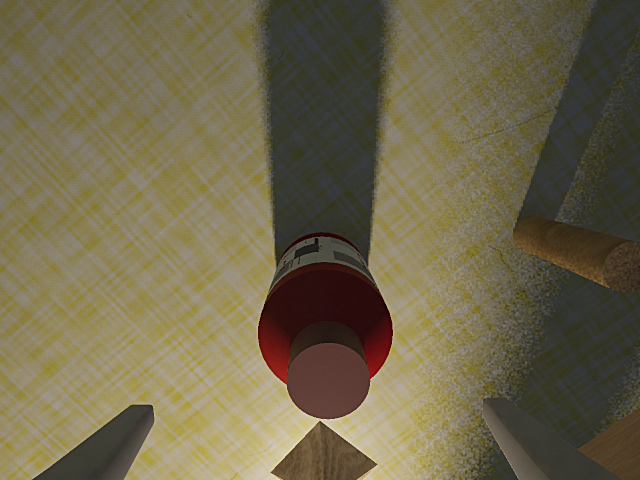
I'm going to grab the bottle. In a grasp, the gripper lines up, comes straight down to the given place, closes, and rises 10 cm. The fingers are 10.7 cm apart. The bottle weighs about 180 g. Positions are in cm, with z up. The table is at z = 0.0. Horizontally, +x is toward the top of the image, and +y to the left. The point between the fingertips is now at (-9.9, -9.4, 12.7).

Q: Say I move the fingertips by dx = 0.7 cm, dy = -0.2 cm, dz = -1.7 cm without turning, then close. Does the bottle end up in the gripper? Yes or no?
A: Yes

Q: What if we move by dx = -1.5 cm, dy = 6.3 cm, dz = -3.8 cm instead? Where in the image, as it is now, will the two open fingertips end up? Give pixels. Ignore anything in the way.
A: (42, 391) and (296, 386)

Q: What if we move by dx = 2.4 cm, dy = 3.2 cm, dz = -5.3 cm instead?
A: (122, 291) and (365, 287)
